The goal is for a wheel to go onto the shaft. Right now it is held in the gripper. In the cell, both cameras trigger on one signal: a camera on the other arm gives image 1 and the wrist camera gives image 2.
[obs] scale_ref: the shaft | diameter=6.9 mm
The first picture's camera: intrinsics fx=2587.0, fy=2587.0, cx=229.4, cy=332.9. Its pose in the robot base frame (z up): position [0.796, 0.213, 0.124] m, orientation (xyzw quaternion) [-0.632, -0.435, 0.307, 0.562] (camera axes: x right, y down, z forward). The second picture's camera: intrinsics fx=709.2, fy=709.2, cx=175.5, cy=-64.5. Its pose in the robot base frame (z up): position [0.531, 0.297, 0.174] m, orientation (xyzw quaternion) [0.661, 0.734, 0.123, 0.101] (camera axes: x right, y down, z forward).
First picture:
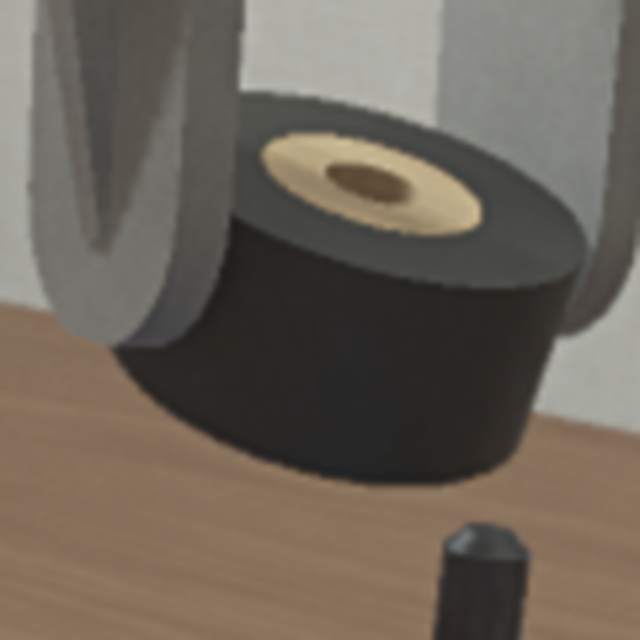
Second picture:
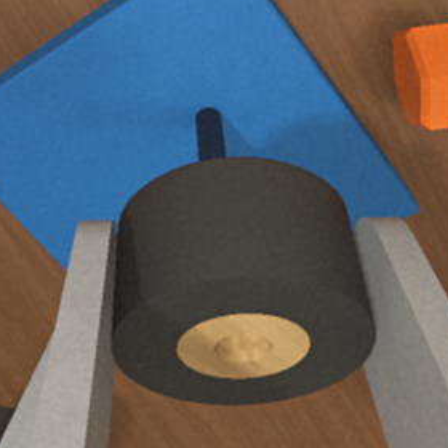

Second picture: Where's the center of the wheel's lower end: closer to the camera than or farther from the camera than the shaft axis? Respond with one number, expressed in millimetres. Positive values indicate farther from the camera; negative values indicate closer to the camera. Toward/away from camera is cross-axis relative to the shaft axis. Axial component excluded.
-24.9
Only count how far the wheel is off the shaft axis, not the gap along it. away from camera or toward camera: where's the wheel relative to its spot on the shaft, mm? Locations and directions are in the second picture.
toward camera, 24.9 mm
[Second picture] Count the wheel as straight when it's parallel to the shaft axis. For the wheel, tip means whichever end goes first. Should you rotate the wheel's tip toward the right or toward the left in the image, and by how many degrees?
Toward the left, 2°
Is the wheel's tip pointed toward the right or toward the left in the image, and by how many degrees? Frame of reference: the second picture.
Toward the right, 2°
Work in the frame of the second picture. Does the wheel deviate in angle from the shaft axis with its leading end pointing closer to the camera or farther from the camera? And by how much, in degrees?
17° closer
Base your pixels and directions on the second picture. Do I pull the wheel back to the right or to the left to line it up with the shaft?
left
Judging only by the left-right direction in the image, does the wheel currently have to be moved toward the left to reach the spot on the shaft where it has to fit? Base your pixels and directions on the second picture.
Yes
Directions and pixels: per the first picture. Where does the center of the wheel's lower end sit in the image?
(312, 380)
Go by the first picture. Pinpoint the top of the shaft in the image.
(489, 529)
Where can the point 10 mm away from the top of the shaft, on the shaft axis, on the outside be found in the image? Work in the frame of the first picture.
(505, 402)
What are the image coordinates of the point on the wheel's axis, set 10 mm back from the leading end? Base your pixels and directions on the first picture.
(344, 275)
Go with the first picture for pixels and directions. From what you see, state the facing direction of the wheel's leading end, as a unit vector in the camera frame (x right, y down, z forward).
[-0.25, 0.88, 0.41]
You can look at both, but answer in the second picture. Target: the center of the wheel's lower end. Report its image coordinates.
(232, 226)
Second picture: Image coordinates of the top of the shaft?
(228, 317)
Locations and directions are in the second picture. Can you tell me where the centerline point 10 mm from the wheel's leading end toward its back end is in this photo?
(237, 287)
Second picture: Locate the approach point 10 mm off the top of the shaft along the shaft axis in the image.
(234, 367)
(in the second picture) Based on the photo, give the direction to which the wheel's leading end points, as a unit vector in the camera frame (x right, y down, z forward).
[-0.02, -0.58, 0.82]
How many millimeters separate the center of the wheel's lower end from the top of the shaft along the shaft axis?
6.1 mm
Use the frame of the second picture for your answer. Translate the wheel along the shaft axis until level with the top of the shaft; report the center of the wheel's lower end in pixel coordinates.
(229, 200)
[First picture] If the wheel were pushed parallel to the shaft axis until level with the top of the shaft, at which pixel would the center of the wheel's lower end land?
(304, 451)
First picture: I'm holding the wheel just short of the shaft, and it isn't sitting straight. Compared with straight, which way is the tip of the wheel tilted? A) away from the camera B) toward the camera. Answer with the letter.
A
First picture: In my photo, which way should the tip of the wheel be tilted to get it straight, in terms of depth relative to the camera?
Toward the camera
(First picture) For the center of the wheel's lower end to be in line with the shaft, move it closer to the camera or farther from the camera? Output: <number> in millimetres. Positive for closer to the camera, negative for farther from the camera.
19.7
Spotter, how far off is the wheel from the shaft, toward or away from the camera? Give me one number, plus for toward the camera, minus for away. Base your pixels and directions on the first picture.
-19.7 mm
